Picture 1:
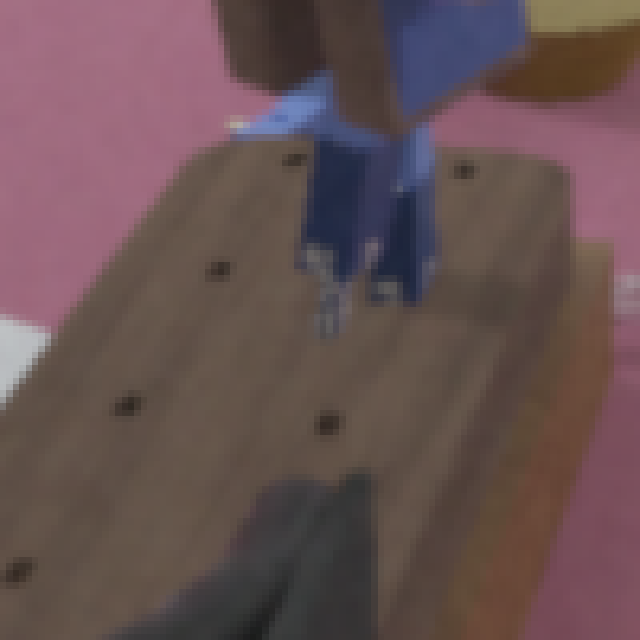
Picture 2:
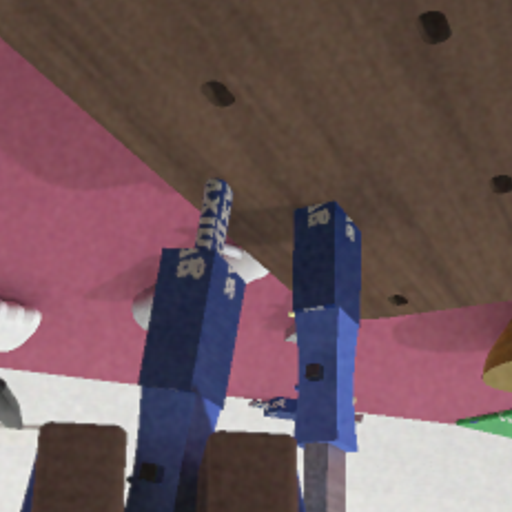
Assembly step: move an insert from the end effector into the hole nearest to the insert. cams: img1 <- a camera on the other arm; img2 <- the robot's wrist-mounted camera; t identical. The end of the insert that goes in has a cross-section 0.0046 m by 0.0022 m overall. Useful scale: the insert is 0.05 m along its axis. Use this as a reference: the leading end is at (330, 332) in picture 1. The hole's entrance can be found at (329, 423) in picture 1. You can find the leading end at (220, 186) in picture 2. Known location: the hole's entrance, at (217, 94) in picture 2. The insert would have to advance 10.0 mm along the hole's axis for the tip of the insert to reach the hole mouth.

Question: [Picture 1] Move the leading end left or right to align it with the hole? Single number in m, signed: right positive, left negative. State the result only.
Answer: 0.000
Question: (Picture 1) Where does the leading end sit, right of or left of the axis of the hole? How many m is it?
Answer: 0.000 m
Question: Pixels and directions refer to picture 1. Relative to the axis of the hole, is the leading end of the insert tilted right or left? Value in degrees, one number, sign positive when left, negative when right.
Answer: +10.0
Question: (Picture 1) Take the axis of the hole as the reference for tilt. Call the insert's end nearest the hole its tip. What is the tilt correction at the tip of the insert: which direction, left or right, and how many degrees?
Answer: Right, 10.0°
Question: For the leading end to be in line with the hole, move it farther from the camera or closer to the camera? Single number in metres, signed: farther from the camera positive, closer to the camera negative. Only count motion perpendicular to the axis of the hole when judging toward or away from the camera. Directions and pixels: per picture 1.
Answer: -0.001
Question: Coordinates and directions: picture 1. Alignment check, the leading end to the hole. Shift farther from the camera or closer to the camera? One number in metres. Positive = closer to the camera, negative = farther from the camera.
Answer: +0.001
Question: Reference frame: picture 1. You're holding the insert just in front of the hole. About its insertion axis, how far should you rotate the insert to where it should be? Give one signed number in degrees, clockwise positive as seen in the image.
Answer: -8.9°
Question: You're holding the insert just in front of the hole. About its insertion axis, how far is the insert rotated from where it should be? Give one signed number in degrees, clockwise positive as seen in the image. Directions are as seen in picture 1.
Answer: +8.9°
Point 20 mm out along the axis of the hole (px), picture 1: (321, 251)
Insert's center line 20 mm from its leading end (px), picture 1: (357, 159)
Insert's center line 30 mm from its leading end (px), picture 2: (170, 460)
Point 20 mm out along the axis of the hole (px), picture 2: (211, 269)
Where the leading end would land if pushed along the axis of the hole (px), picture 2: (223, 101)
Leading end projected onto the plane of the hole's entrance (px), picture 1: (333, 416)
